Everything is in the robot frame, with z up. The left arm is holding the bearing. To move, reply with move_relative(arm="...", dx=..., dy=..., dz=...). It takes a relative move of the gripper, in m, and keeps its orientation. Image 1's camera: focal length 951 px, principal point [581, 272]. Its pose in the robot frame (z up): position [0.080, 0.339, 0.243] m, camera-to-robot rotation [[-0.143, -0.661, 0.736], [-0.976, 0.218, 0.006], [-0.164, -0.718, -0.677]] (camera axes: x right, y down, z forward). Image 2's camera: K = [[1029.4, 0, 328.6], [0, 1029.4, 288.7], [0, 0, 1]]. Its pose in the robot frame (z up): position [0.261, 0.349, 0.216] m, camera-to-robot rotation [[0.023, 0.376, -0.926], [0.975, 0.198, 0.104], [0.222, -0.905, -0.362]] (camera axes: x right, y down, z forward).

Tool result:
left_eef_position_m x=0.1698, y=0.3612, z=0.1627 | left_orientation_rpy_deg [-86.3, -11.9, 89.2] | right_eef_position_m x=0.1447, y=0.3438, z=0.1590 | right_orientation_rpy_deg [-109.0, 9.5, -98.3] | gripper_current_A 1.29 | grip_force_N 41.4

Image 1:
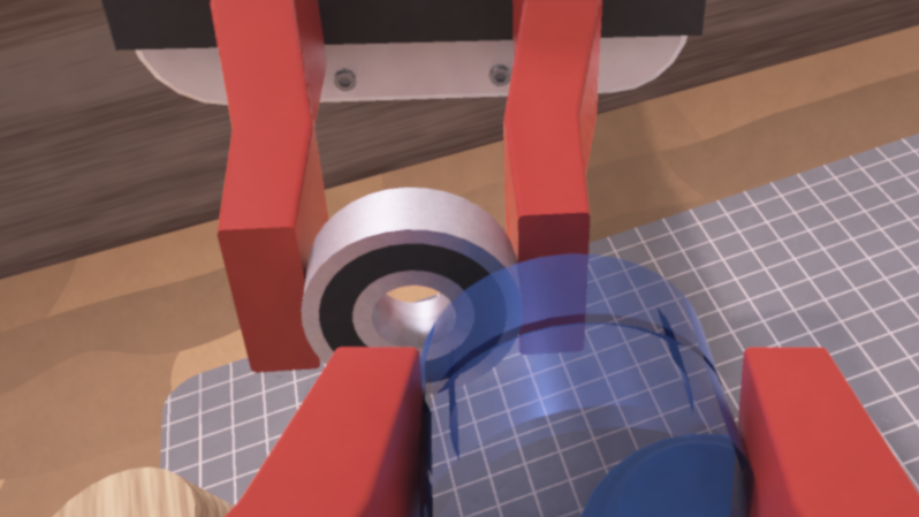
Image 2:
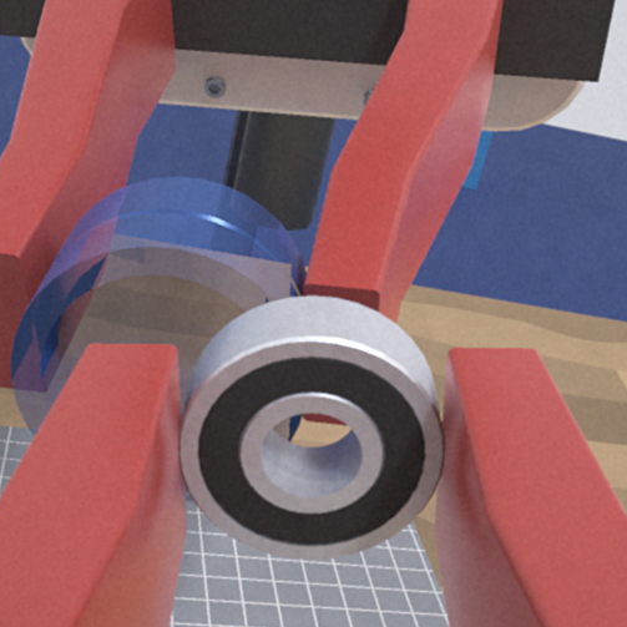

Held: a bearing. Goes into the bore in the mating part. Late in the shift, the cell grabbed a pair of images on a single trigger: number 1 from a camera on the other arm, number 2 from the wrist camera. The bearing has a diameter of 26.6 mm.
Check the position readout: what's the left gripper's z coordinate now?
0.1627 m
